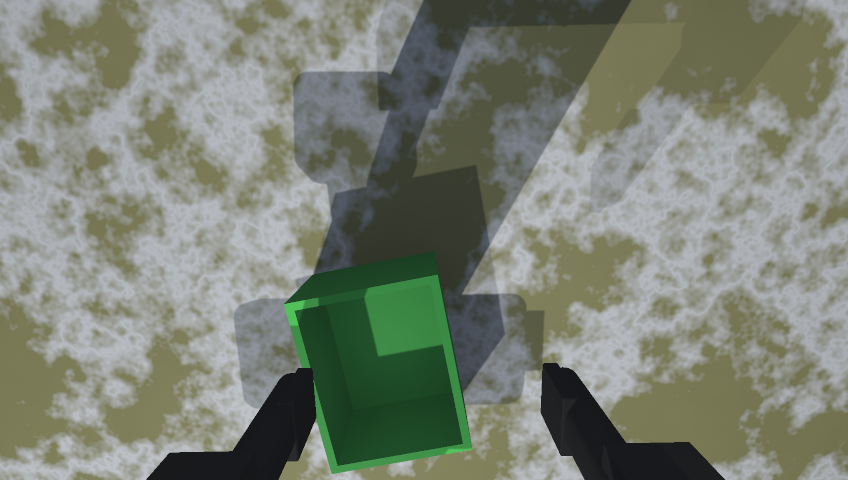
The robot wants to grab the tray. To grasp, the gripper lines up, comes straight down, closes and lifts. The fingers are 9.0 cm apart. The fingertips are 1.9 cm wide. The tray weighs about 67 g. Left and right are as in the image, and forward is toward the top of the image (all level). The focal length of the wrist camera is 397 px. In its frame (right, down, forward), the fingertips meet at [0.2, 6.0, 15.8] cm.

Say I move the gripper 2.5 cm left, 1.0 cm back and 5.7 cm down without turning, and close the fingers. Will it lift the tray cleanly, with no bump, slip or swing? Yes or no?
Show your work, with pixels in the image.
Open fingertips: [298, 348] and [463, 345]
Their height above the table: 1.8 cm
Way in: clear.
The fingers overlap it by 3.0 cm from their tips.
Width at the pads: 7.5 cm
Once gripped, the pads press on it about 10° from head-on.
Weight: about 67 g
Center of mass: [387, 351], 0.3 cm horizontally from the middle of where it's gripped
The pads can hold that.
Answer: Yes

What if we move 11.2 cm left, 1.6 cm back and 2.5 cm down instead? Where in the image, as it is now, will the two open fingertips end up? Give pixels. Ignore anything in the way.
[92, 393] and [284, 390]

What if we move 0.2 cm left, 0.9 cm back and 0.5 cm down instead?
[315, 405] and [532, 400]
